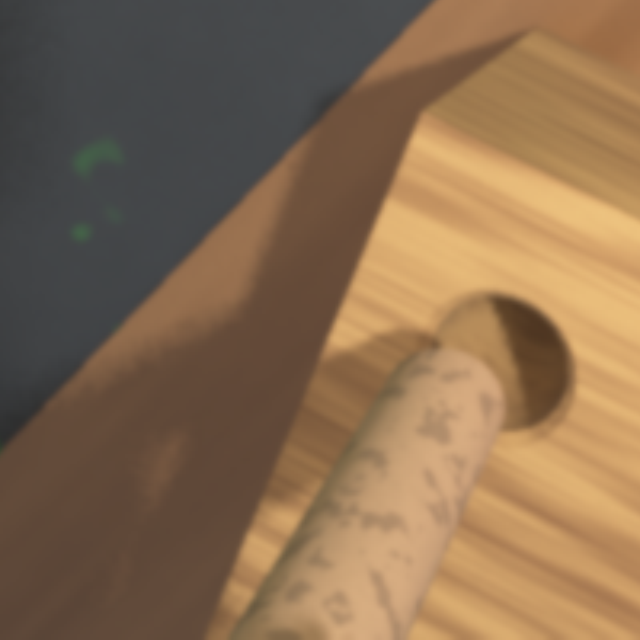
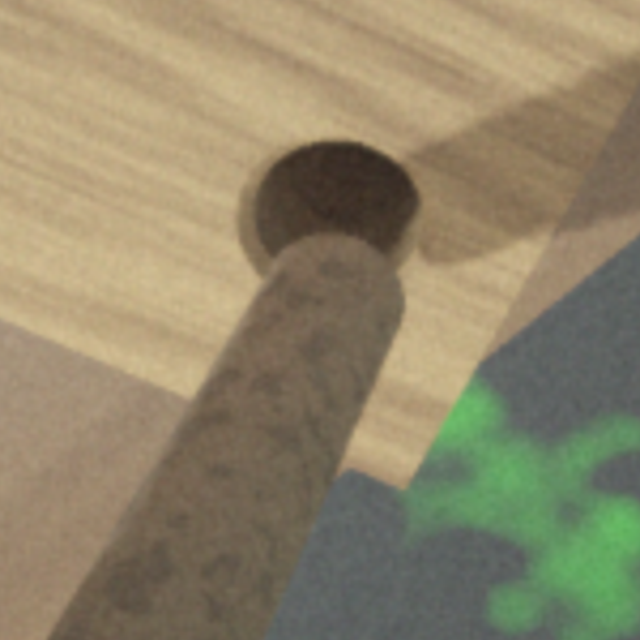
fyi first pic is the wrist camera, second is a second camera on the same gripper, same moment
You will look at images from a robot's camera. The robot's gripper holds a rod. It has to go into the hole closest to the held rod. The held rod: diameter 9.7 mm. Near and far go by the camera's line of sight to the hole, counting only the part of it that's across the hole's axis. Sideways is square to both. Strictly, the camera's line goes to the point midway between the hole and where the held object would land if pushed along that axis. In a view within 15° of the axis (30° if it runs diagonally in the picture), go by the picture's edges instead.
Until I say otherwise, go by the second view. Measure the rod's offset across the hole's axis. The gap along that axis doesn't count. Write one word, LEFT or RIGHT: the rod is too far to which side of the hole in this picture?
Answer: RIGHT
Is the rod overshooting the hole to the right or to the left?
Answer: right
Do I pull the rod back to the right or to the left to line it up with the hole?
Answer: left
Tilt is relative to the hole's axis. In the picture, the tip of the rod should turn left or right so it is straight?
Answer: left
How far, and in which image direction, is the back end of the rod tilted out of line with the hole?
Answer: 7° to the left
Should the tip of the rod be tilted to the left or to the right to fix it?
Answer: The tip should be tilted to the left.
